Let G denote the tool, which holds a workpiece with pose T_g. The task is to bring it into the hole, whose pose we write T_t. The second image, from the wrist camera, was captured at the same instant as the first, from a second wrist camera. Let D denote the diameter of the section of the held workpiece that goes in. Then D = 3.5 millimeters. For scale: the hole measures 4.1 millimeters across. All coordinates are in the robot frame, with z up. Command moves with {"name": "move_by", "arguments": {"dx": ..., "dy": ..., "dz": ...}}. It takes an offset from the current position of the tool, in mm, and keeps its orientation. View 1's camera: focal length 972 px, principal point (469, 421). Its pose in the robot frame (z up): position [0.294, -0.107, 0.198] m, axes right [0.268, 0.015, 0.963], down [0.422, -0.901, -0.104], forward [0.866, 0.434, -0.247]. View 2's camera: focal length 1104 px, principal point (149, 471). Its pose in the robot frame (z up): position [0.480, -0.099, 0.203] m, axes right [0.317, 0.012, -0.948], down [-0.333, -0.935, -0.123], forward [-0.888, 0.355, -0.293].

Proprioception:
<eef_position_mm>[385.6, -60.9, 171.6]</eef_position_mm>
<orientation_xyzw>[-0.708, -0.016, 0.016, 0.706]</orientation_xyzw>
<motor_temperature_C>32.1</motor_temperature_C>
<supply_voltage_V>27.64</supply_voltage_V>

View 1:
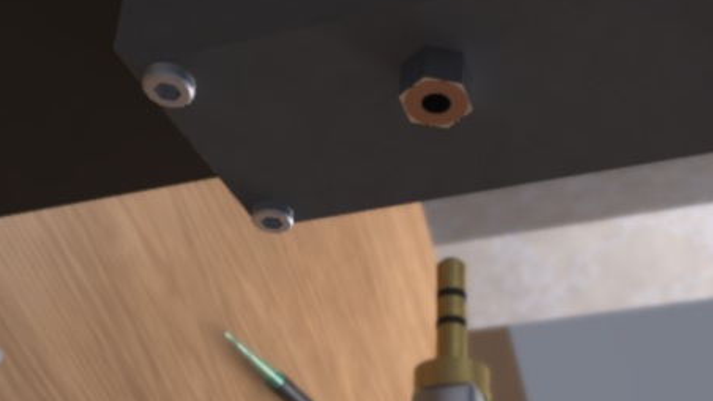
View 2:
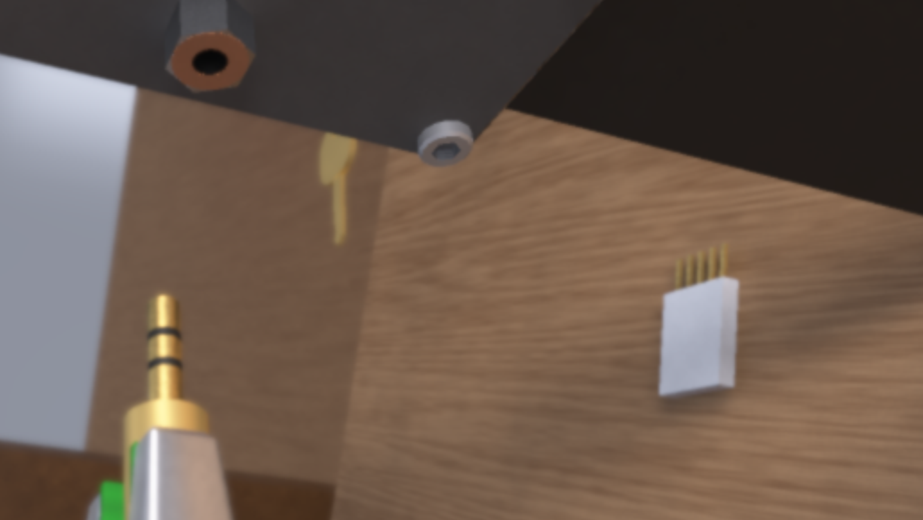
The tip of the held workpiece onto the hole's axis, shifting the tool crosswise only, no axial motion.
{"name": "move_by", "arguments": {"dx": 5.1, "dy": 0.2, "dz": -3.9}}
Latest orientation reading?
[-0.708, -0.016, 0.016, 0.706]
